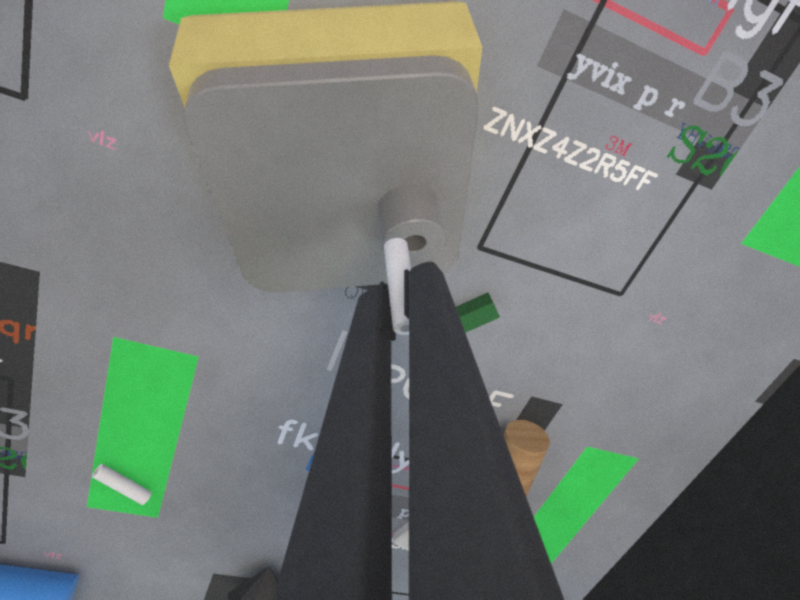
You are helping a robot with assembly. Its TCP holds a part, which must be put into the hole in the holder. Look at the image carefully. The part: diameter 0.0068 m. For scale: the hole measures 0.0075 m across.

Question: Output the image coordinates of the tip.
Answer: [395, 245]

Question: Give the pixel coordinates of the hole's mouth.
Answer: [414, 243]

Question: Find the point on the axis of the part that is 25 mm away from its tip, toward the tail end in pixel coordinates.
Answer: [405, 320]

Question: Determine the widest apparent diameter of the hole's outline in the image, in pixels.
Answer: 24 px

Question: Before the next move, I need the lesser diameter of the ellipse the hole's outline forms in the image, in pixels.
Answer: 16 px

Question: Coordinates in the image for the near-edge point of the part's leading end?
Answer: [394, 238]

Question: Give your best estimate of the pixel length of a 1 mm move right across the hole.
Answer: 3.2

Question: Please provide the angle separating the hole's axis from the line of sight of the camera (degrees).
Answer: 49°

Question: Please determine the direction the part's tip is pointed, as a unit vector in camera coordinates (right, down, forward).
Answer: [-0.10, -0.83, 0.55]

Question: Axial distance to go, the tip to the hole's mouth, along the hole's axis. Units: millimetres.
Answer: 8.3 mm

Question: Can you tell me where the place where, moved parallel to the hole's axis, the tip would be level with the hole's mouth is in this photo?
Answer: [392, 224]

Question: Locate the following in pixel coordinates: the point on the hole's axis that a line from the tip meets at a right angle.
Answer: [417, 264]

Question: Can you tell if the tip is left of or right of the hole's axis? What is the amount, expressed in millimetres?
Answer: left, 5.6 mm

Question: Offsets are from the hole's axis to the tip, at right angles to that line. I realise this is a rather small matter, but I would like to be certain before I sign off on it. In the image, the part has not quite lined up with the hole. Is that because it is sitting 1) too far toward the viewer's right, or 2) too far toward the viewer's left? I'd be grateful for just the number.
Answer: 2

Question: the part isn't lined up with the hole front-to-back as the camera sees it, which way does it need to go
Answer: back, away from the camera

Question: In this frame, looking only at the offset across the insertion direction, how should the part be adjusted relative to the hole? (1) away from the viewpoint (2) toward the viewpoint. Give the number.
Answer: 1
